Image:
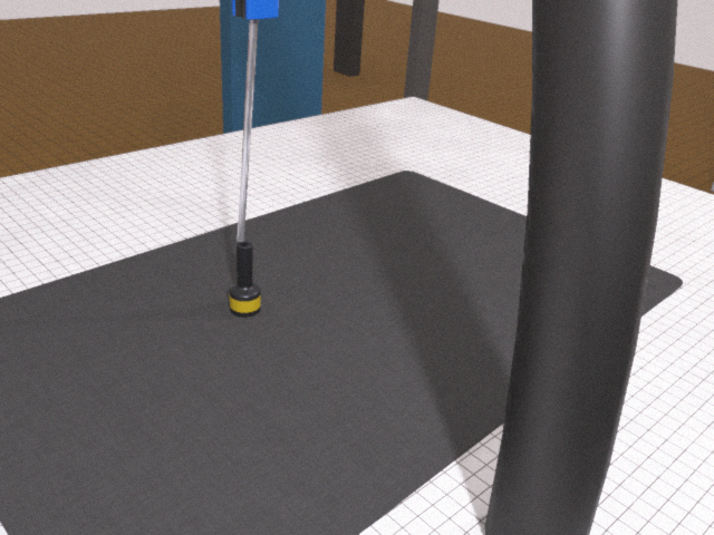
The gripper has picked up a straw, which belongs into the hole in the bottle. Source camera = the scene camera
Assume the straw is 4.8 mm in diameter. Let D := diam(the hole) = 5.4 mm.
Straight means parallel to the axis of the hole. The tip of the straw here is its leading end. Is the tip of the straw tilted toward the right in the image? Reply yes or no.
no
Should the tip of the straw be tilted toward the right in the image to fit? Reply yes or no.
yes
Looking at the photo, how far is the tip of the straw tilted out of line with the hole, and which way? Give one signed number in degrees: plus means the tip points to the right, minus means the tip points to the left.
-4°
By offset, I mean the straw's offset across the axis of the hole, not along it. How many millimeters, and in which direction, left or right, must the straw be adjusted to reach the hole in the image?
2.5 mm, right
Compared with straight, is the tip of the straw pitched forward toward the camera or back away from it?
The tip is pitched forward toward the camera.
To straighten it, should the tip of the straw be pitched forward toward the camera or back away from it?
The tip should be pitched back away from the camera.
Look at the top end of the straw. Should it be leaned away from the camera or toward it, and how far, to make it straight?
Toward the camera, 2 degrees
